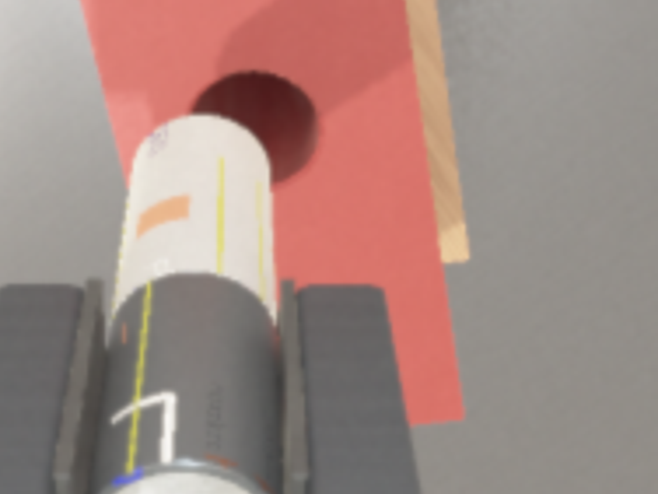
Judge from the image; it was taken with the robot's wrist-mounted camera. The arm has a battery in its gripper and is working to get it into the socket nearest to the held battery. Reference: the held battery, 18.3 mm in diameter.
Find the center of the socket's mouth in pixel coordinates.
x=253, y=132
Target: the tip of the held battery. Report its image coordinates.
x=201, y=174
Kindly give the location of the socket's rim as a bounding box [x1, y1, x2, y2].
[188, 73, 319, 189]
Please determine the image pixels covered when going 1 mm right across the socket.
7.0
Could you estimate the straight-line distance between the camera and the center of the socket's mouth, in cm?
18.6 cm
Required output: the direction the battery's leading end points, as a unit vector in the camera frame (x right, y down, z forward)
[0.00, -0.43, 0.90]
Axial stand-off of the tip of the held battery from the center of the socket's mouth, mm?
14 mm
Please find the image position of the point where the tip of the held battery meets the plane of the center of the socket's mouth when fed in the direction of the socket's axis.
x=208, y=125
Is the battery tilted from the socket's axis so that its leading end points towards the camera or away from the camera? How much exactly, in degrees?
1° away
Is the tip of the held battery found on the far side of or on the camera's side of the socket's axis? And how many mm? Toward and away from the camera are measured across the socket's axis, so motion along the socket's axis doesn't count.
0 mm
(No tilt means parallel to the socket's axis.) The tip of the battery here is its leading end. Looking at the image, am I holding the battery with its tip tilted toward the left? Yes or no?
Yes
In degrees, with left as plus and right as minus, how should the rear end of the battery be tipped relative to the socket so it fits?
+3°
